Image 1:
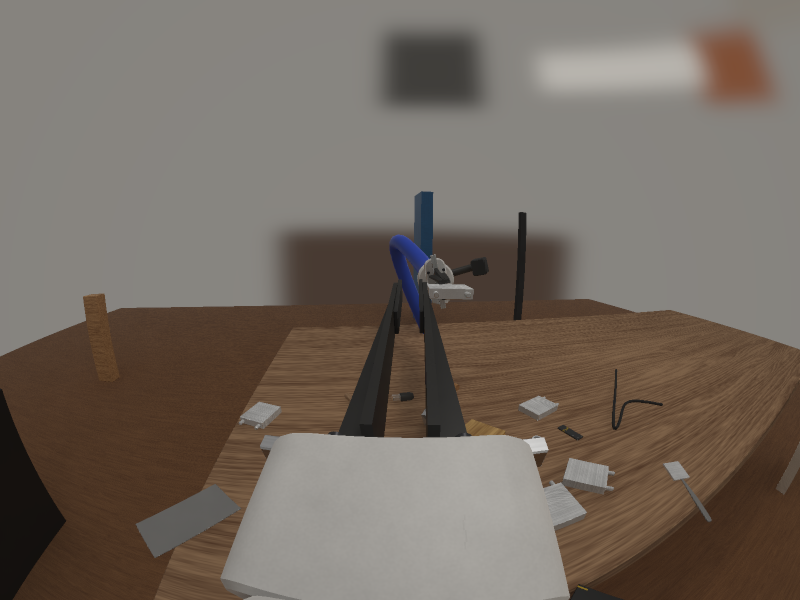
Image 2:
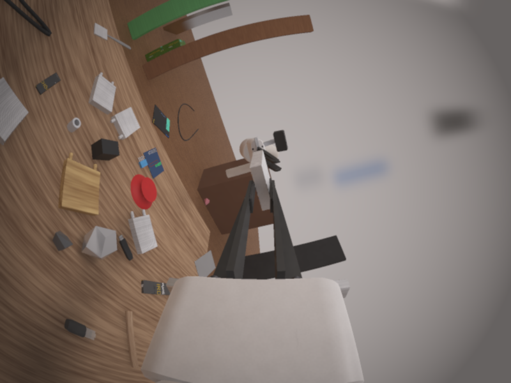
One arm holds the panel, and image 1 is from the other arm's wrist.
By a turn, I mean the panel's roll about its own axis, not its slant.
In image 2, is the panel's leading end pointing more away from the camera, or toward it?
Away

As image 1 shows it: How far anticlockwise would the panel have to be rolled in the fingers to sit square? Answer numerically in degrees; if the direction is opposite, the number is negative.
12

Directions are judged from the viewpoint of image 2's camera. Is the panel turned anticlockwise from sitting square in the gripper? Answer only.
Yes
